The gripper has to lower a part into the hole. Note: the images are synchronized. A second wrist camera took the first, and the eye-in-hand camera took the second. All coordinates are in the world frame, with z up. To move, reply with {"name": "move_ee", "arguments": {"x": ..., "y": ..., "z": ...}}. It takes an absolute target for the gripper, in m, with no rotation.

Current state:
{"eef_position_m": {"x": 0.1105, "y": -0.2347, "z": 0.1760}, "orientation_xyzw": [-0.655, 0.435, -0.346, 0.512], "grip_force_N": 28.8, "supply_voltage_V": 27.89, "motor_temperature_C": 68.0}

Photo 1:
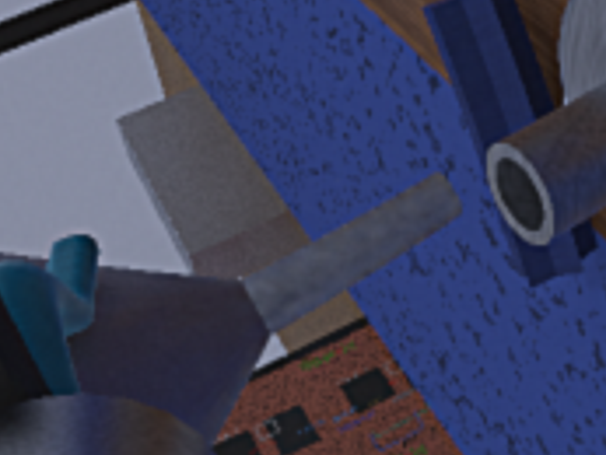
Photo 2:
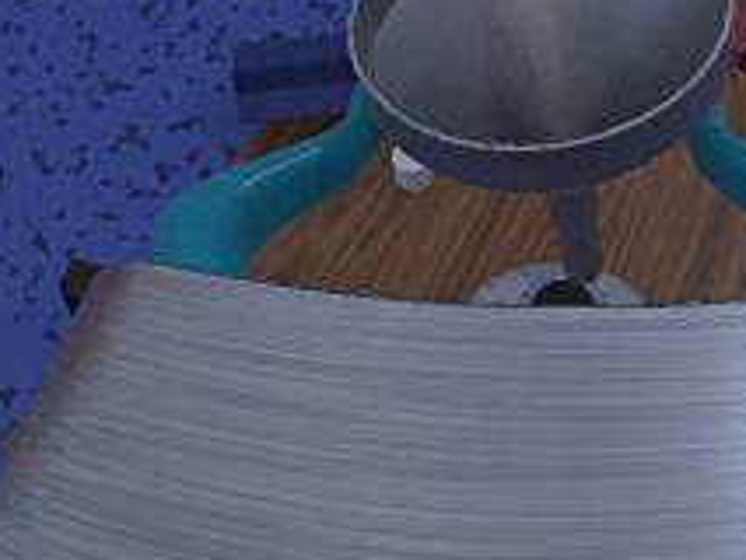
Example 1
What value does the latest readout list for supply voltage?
27.89 V

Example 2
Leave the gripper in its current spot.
{"name": "move_ee", "arguments": {"x": 0.1105, "y": -0.2347, "z": 0.1760}}
